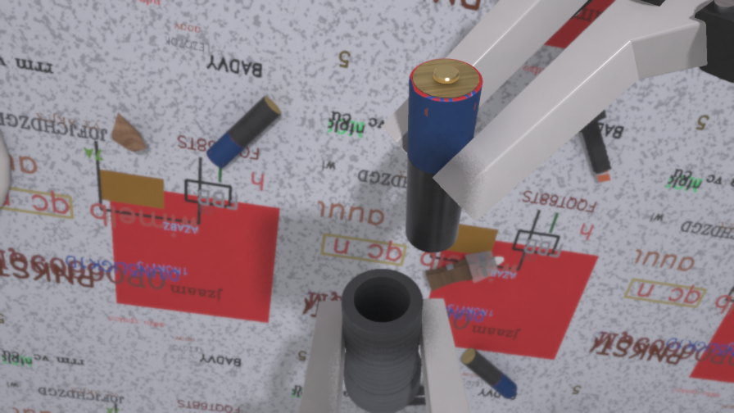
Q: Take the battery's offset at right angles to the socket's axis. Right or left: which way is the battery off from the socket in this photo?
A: It's off to the right.
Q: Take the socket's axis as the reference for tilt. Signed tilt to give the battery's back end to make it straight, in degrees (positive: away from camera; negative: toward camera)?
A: +9°
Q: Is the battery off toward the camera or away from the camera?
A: away from the camera
